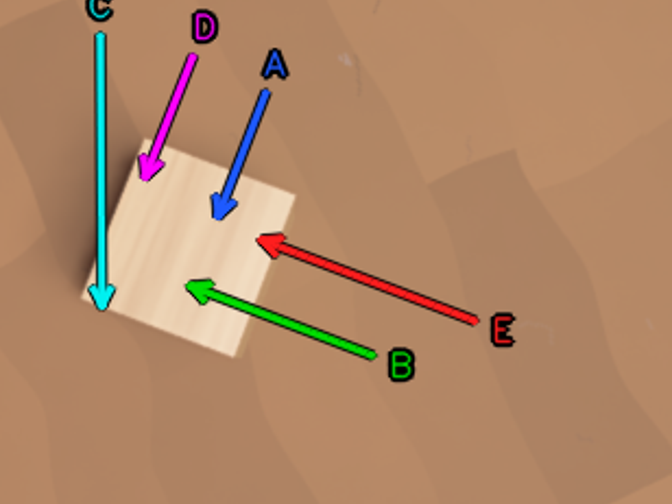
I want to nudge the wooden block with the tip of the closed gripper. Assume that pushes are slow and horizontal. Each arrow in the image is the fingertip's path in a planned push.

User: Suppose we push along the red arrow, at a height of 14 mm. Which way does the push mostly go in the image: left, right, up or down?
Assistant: left

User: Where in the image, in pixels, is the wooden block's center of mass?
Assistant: [196, 256]

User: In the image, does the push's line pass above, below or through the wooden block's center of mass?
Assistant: Above it

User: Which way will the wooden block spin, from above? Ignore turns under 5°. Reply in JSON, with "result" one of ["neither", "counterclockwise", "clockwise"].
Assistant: {"result": "counterclockwise"}
